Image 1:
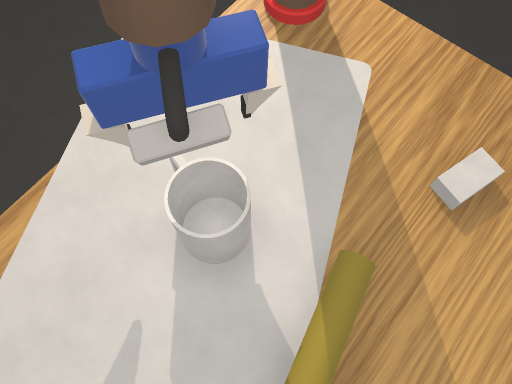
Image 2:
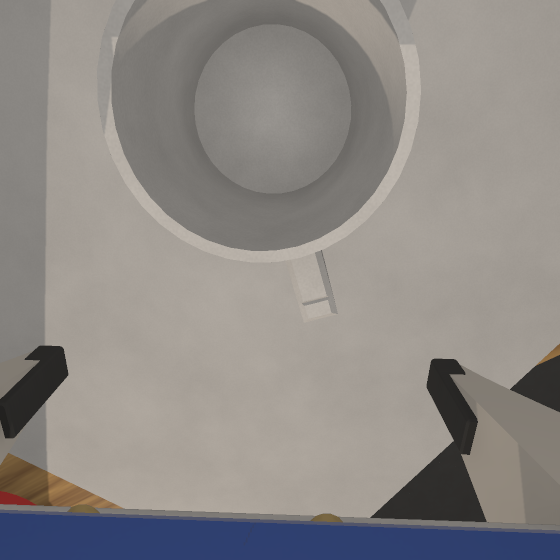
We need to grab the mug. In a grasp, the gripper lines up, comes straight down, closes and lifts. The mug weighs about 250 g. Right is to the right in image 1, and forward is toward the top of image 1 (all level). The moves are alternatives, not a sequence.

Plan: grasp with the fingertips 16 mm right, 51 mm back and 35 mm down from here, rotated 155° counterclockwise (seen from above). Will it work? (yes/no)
yes

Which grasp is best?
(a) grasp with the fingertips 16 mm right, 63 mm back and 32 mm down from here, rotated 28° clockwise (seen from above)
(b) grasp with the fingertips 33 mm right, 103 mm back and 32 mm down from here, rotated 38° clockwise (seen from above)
(a)

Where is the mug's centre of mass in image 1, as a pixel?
[209, 211]

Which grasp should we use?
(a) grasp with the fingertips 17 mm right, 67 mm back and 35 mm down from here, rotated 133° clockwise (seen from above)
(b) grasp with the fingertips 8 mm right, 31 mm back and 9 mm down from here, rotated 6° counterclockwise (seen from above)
(a)

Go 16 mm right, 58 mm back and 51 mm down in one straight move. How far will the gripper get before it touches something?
All the way

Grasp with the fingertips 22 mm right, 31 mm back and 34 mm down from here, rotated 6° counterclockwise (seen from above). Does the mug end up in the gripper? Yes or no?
Yes

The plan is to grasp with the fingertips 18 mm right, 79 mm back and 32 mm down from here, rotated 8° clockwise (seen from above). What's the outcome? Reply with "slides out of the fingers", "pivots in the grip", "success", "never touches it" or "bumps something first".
success

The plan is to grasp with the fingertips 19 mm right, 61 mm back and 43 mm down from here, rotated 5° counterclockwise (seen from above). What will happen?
It's held firmly, and lifts cleanly.

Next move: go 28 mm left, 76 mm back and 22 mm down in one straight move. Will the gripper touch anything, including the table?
Yes
